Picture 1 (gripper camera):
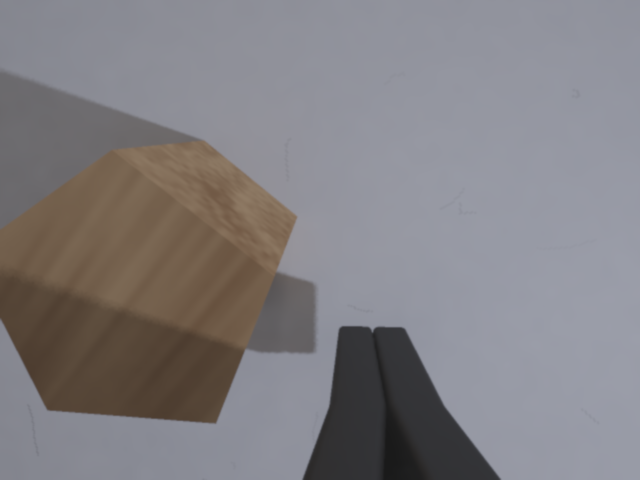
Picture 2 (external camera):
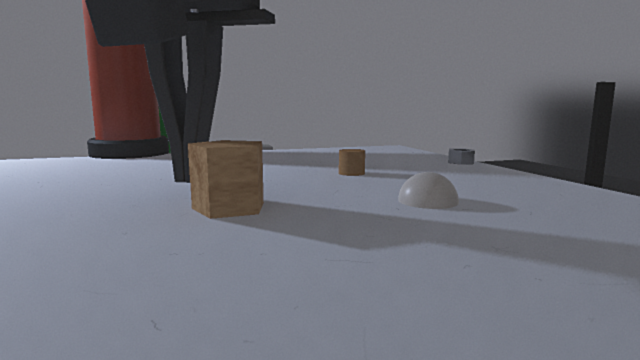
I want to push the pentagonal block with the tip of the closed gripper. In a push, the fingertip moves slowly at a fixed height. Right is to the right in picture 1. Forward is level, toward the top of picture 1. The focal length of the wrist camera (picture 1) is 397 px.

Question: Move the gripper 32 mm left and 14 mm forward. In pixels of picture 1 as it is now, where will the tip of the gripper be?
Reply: [232, 309]

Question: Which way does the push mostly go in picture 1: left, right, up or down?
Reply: left

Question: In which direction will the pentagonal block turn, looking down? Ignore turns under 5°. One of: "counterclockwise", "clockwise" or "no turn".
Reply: clockwise

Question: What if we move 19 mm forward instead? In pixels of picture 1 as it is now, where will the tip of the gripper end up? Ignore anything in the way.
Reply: [373, 289]
